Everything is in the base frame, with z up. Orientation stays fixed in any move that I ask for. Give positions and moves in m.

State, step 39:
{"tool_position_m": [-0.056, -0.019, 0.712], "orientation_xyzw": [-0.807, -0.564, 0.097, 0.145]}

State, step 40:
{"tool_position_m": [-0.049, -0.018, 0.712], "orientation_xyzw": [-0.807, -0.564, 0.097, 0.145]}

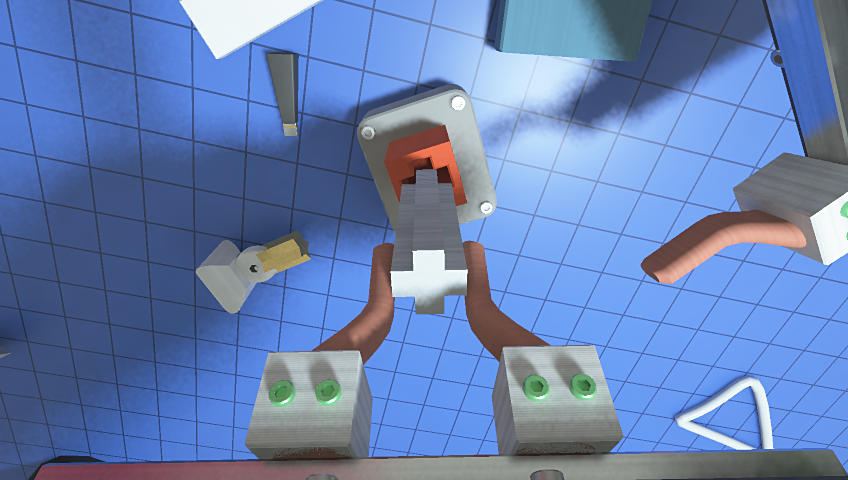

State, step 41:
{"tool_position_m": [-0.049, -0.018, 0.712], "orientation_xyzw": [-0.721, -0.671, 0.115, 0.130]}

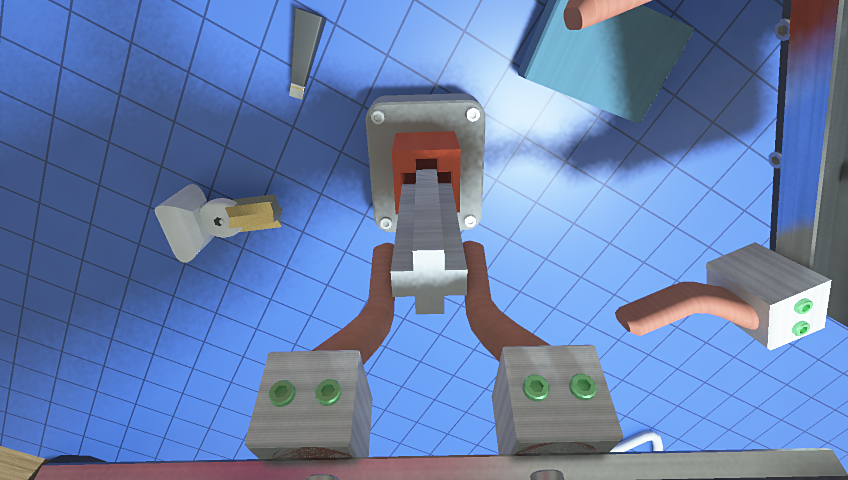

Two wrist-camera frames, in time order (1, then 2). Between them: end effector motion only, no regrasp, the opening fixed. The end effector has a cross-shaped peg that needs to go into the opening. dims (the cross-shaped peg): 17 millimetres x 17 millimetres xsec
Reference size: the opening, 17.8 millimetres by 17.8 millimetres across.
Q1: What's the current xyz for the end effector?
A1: [-0.049, -0.018, 0.712]

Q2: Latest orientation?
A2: [-0.721, -0.671, 0.115, 0.130]
